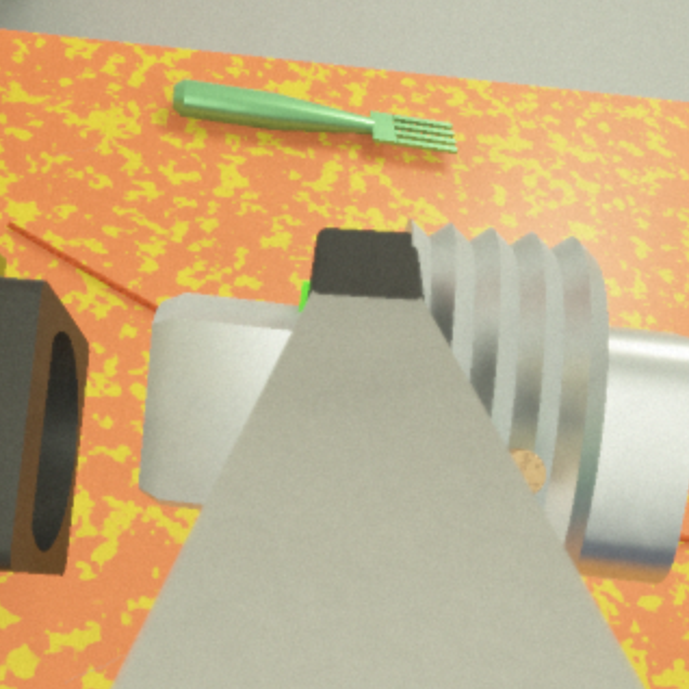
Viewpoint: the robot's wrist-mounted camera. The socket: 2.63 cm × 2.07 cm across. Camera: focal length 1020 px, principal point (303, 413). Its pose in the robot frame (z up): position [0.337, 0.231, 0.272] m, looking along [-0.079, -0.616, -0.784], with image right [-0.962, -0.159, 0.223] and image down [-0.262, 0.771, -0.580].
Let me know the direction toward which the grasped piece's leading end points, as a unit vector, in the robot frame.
[0.98, 0.06, -0.16]

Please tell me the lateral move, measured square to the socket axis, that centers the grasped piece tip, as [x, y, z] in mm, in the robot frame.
[-1.1, 5.4, -3.0]

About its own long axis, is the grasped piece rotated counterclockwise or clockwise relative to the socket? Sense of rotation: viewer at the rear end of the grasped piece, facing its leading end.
Counterclockwise

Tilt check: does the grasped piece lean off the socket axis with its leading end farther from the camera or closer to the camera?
Farther

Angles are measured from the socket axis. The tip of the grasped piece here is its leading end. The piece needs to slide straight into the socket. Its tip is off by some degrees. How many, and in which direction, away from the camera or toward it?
2 degrees, away from the camera.

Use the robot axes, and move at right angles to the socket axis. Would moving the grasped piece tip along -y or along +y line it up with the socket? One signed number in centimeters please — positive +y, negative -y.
0.54

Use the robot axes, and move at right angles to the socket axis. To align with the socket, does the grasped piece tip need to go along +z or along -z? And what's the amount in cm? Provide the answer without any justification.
0.30 cm -z

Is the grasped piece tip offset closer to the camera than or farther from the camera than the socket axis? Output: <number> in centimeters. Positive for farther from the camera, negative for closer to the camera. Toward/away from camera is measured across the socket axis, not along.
0.08

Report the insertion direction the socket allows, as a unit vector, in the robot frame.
[0.98, 0.12, -0.15]

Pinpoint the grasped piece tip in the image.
(155, 396)

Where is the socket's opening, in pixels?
(55, 441)

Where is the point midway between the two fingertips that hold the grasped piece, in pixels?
(351, 443)

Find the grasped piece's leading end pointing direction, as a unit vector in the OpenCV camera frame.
[-0.99, -0.12, 0.01]

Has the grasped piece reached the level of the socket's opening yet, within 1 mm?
No

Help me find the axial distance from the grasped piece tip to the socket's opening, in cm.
1.12

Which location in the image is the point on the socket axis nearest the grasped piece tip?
(150, 448)

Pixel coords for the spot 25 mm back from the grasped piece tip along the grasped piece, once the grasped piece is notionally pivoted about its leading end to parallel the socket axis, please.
(362, 412)

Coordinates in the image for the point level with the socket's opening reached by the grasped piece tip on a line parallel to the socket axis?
(61, 389)
